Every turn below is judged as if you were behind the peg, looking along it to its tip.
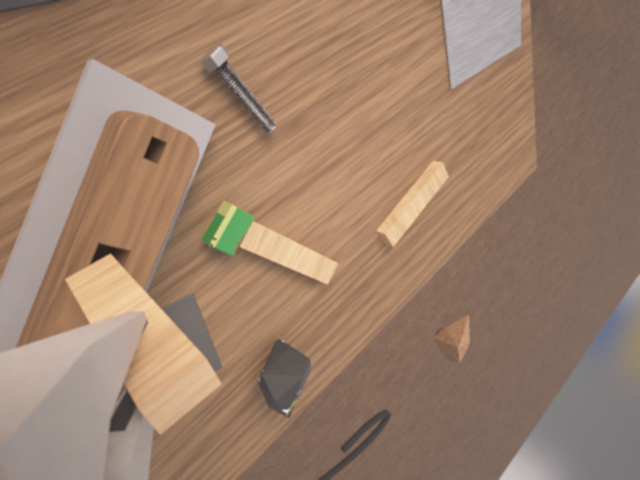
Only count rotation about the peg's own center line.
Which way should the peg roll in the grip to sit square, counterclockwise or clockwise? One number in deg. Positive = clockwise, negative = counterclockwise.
+17

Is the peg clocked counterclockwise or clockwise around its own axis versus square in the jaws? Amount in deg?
17° counterclockwise
